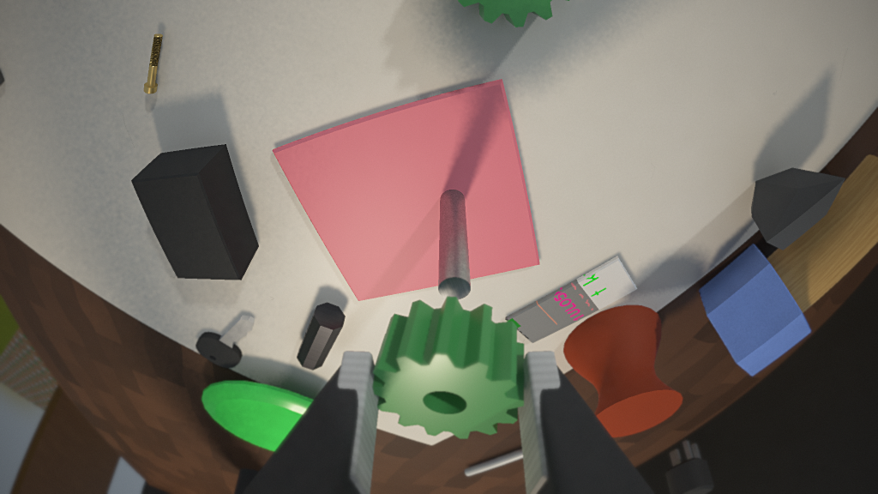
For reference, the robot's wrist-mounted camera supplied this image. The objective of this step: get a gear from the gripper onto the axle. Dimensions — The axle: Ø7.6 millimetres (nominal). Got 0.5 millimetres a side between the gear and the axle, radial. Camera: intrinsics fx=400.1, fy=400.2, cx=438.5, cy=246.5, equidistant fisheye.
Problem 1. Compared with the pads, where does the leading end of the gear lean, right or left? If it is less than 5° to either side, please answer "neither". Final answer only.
Right

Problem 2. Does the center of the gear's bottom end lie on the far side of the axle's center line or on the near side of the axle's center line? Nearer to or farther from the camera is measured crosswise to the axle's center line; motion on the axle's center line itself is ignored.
Far side

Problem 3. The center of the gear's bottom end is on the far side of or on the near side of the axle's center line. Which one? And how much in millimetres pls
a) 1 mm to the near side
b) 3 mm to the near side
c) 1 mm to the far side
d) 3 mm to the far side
d

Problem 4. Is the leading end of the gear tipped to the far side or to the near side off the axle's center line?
Far side

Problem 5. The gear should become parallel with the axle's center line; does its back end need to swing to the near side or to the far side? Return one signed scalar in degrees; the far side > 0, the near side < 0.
4

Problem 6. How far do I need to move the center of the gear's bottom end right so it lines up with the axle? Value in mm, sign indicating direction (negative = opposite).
0
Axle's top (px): (454, 288)
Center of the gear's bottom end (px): (453, 347)
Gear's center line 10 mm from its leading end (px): (447, 385)
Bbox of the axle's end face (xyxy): [438, 277, 470, 299]
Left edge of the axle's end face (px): (438, 289)
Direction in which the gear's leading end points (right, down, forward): [0.14, -0.58, 0.80]
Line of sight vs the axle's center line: 45°
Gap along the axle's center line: 15 mm
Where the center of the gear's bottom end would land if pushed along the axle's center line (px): (453, 298)
